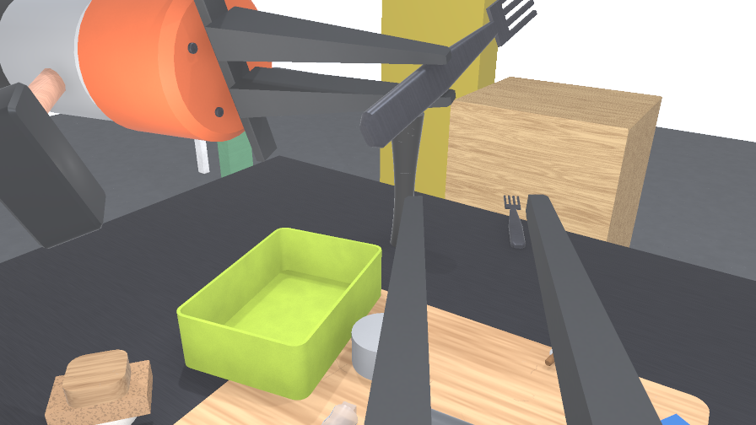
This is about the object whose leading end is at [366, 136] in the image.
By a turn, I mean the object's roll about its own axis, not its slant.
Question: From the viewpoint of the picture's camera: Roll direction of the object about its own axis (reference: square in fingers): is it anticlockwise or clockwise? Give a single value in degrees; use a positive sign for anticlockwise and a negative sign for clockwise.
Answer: 17
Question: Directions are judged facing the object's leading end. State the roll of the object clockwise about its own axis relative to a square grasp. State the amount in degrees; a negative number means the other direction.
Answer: -17
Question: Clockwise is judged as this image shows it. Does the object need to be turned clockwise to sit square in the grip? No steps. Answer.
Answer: Yes
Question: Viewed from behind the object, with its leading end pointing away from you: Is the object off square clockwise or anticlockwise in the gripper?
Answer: Clockwise
